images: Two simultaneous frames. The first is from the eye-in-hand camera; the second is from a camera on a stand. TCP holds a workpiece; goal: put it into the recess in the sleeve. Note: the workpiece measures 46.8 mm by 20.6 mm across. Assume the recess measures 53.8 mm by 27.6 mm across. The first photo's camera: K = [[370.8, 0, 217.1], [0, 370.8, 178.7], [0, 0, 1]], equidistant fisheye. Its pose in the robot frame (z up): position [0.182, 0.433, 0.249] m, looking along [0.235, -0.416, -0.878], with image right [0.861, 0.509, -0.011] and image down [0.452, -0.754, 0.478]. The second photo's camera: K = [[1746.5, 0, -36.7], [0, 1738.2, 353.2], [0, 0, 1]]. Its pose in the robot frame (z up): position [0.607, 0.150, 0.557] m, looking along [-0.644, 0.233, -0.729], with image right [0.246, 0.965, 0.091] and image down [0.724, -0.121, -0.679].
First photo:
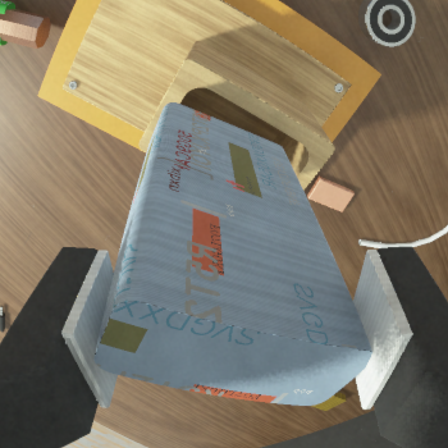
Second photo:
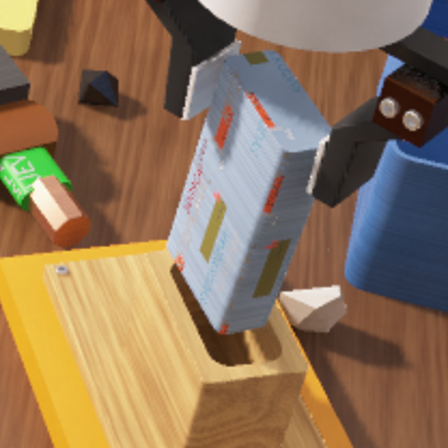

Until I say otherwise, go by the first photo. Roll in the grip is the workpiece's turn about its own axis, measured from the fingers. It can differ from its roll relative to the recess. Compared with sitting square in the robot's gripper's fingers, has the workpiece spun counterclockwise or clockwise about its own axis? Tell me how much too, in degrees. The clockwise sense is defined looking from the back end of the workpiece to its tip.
clockwise, 26°

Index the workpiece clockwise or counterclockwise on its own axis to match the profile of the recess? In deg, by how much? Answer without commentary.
clockwise, 6°

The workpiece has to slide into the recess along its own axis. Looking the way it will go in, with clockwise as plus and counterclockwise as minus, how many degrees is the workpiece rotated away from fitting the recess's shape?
-6°

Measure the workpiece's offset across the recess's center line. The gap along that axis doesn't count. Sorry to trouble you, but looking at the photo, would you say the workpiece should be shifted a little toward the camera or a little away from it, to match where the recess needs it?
away

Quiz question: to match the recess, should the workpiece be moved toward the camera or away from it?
Away from it

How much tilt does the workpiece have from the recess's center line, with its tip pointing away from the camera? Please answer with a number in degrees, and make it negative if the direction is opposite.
-1

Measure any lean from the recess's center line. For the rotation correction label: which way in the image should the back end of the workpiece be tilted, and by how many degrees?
Left, 3°

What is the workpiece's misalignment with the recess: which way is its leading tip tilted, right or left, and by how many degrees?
Left, 3 degrees

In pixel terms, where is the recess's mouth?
(238, 147)

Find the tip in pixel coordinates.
(217, 148)

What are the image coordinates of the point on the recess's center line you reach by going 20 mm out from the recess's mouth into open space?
(240, 171)

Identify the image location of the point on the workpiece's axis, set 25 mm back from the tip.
(221, 183)

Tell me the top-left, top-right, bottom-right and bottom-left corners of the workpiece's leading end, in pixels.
(167, 98), (287, 148), (262, 193), (146, 149)

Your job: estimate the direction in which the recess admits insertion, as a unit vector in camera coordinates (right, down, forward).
[0.01, -0.48, 0.88]

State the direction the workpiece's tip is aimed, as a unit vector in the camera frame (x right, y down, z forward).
[-0.05, -0.48, 0.87]

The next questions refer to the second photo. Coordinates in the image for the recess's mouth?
(225, 309)

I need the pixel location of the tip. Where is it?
(216, 282)

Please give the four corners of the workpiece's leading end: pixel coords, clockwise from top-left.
(163, 241), (213, 232), (270, 325), (218, 336)

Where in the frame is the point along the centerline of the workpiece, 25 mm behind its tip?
(233, 234)

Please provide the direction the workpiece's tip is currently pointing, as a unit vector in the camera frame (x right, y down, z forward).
[-0.13, 0.64, 0.76]

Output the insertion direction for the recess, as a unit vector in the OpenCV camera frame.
[-0.09, 0.68, 0.73]

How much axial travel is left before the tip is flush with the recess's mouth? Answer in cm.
0.63 cm

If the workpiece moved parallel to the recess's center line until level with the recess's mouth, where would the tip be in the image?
(212, 295)

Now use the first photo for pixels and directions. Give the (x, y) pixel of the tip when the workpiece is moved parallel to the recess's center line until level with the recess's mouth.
(217, 142)

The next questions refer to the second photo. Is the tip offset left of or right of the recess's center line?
left

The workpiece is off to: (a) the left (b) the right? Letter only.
a
